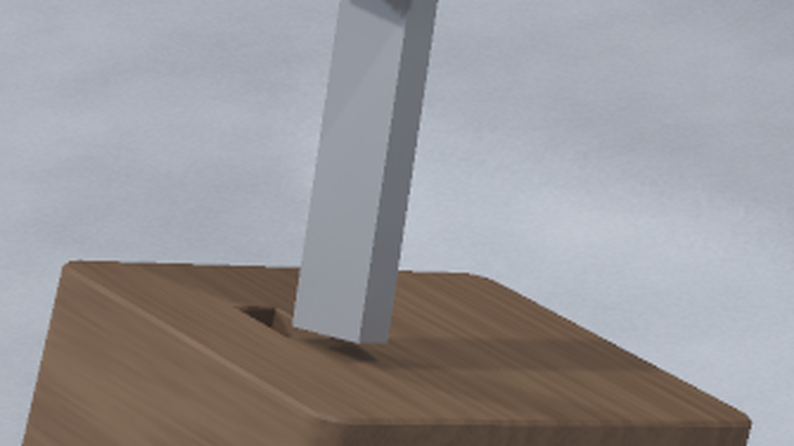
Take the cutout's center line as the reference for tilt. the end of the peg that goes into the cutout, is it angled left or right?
right

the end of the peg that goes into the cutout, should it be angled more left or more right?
left

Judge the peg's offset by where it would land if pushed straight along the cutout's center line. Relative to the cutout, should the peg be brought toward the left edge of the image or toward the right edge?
It should be brought toward the left edge.

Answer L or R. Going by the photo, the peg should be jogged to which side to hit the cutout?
L

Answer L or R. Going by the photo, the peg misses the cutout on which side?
R

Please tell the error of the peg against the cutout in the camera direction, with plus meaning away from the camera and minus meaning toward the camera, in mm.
-7.6 mm

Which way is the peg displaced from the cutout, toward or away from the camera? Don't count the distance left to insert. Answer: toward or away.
toward

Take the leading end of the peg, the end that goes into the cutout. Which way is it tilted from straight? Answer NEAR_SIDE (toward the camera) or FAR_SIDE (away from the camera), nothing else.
NEAR_SIDE

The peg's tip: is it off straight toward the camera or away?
Toward, by 6°.
